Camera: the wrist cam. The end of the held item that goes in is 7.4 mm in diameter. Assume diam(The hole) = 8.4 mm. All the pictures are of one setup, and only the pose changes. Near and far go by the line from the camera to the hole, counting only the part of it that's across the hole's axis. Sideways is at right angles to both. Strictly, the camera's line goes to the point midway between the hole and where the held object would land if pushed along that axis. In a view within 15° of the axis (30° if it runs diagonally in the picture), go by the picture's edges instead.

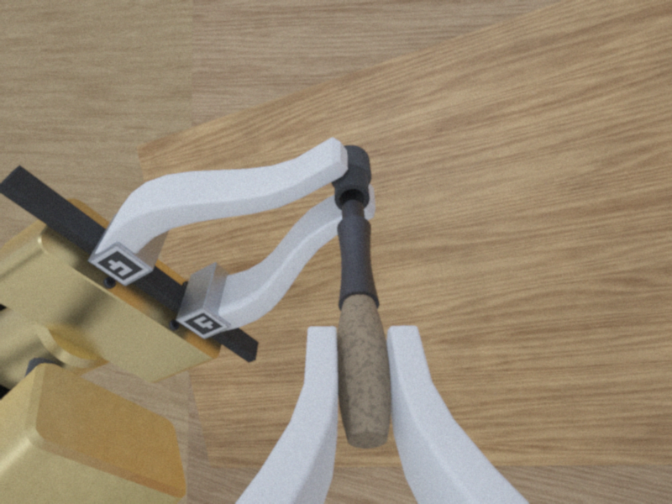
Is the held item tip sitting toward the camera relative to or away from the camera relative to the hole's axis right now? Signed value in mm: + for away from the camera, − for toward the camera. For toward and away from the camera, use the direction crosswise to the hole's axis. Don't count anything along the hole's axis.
0.0
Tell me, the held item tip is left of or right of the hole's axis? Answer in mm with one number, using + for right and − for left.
0.0
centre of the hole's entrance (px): (352, 199)
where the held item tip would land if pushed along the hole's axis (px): (352, 199)
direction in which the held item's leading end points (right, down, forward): [-0.01, -0.69, 0.72]

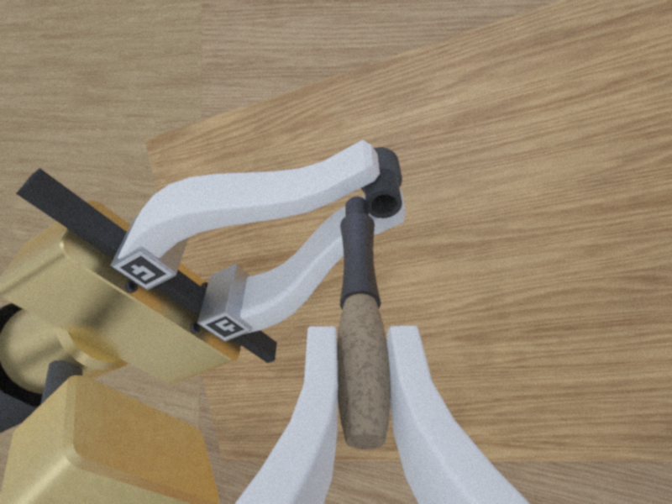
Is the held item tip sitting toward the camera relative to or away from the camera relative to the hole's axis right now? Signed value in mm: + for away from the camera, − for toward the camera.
-1.8
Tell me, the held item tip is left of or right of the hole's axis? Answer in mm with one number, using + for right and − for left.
-8.8
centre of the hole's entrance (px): (384, 204)
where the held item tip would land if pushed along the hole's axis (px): (356, 203)
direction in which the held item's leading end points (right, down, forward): [0.01, -0.71, 0.70]

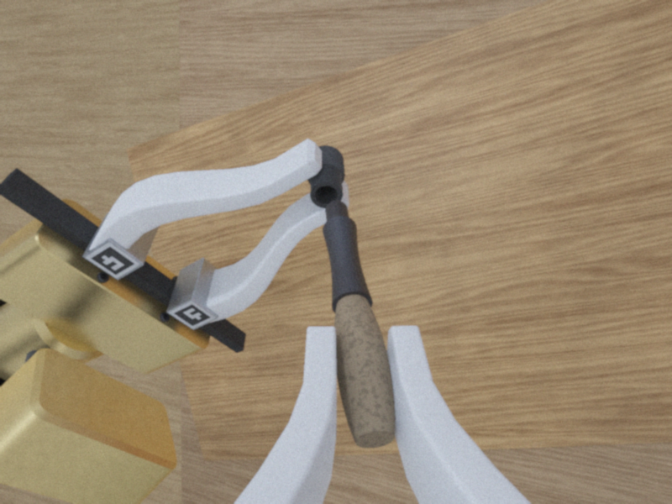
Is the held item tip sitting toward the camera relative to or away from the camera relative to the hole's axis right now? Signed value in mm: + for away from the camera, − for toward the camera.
-6.8
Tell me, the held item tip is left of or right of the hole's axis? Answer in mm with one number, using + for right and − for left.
3.2
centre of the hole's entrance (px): (326, 195)
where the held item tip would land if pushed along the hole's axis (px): (334, 179)
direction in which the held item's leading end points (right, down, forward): [-0.10, -0.69, 0.72]

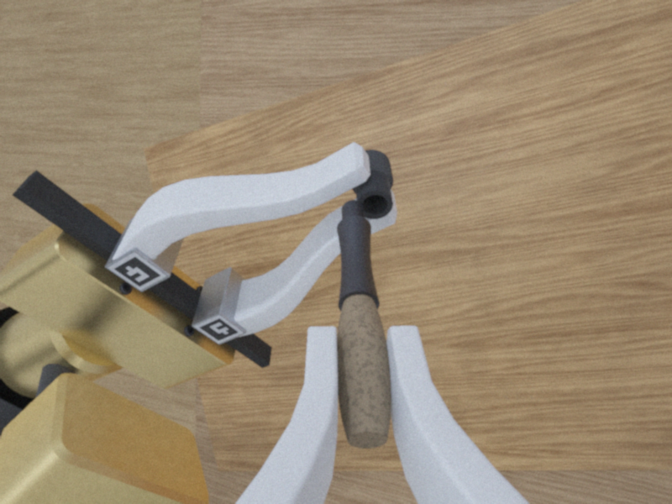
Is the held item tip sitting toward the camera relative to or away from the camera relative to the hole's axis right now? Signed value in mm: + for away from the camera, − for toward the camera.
-1.1
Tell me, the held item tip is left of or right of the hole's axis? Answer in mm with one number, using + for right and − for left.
-7.3
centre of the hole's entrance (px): (374, 205)
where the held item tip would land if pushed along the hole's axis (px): (352, 204)
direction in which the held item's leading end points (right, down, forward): [-0.01, -0.69, 0.72]

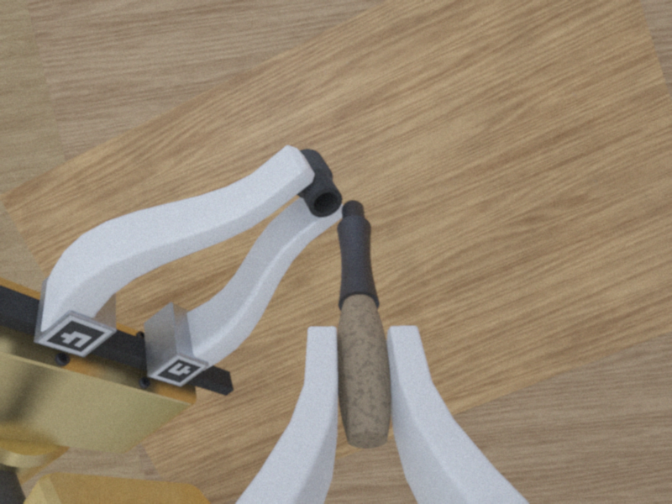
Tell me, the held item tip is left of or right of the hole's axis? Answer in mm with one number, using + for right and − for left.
6.7
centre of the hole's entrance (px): (325, 203)
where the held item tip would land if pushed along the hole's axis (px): (346, 198)
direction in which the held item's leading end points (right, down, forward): [-0.01, -0.69, 0.72]

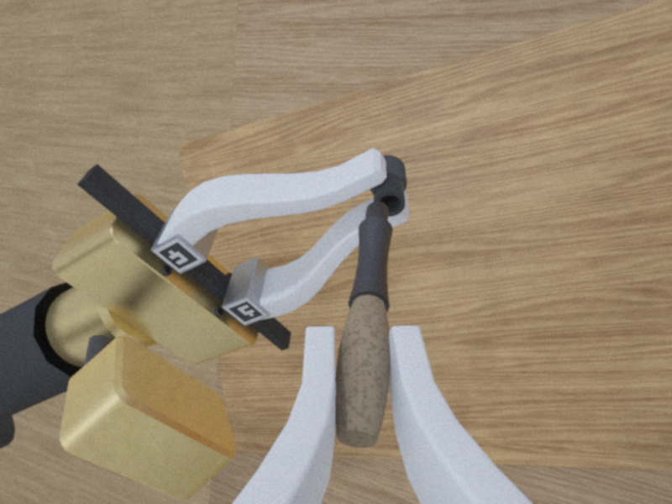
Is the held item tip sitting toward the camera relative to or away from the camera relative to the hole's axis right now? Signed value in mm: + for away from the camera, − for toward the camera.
-11.9
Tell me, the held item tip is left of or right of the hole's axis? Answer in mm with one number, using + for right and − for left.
-4.2
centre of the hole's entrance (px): (389, 204)
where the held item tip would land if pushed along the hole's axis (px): (376, 178)
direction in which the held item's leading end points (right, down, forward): [0.12, -0.68, 0.72]

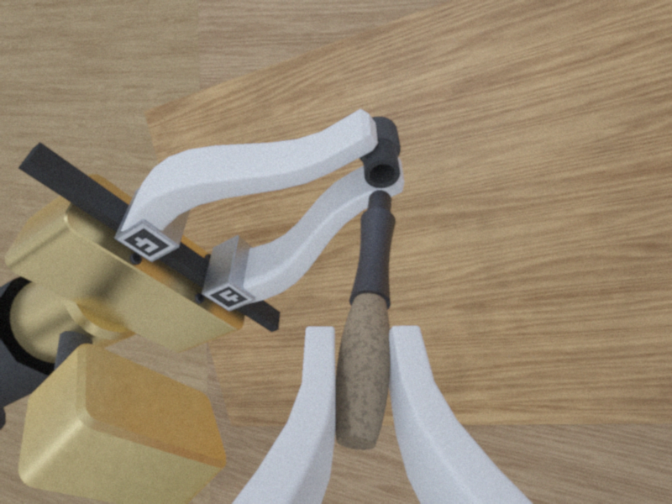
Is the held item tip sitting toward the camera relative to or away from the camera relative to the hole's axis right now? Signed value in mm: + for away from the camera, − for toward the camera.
2.1
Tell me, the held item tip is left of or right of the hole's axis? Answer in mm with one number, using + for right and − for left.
-1.5
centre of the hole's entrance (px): (382, 174)
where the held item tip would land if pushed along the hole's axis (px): (378, 180)
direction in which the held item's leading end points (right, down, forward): [0.13, -0.75, 0.65]
